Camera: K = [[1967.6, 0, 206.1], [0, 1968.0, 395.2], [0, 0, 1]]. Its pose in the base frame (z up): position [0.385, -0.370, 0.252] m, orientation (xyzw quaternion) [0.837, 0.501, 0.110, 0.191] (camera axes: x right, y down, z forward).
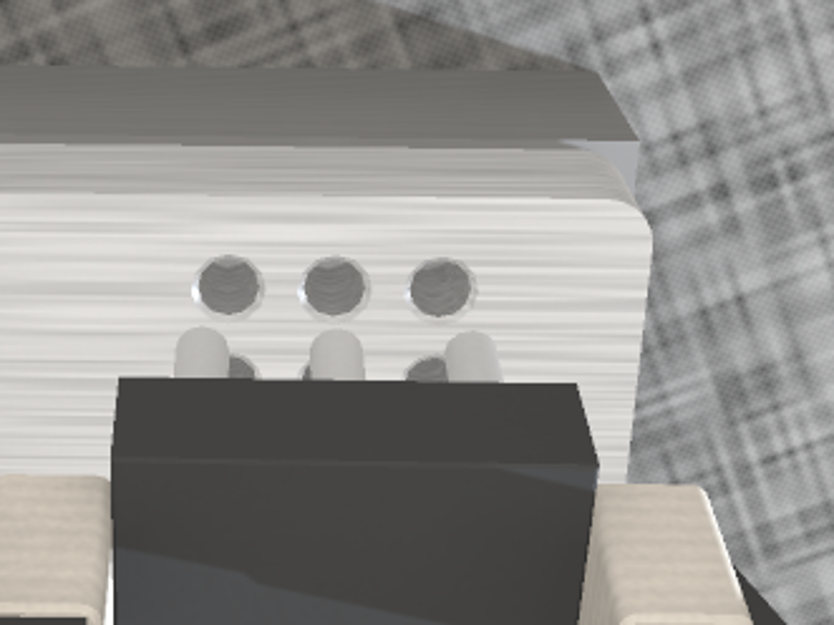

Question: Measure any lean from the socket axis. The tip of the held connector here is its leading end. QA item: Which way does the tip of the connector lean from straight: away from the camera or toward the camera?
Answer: The tip leans 6° toward the camera.

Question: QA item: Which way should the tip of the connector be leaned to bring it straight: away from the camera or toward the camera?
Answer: The tip should be leaned 6° away from the camera.
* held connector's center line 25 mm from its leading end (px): [345, 572]
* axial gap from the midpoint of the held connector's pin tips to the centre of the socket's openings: 44.7 mm
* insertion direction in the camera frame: [0.01, -0.43, 0.90]

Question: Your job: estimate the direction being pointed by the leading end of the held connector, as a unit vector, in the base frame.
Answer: [-0.08, 0.06, -0.99]
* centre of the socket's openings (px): [332, 338]

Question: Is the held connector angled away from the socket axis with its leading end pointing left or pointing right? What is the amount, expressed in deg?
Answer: right, 1°

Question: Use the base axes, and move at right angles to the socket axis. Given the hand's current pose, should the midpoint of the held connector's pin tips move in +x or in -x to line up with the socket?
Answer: +x

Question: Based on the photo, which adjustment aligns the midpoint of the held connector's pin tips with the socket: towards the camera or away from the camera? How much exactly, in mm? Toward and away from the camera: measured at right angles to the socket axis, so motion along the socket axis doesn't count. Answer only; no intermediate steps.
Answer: away, 13.0 mm

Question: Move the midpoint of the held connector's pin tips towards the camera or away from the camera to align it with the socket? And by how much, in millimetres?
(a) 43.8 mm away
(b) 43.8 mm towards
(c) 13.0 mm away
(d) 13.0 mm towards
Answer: c
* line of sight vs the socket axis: 24°
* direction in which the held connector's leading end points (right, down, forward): [0.02, -0.52, 0.85]

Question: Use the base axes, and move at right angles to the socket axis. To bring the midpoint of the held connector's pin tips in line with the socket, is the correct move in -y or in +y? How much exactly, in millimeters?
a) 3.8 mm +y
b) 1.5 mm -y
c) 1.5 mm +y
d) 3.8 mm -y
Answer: d
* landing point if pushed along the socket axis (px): [312, 234]

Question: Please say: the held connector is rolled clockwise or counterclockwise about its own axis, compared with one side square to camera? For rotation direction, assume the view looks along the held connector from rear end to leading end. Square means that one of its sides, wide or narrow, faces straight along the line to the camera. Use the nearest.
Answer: clockwise

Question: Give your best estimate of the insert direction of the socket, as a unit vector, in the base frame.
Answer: [0.00, 0.00, -1.00]
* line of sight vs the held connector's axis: 32°
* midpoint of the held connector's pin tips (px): [333, 408]

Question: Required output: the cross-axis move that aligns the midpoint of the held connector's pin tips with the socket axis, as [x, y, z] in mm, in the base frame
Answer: [12.4, -3.8, 0.0]
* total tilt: 6°
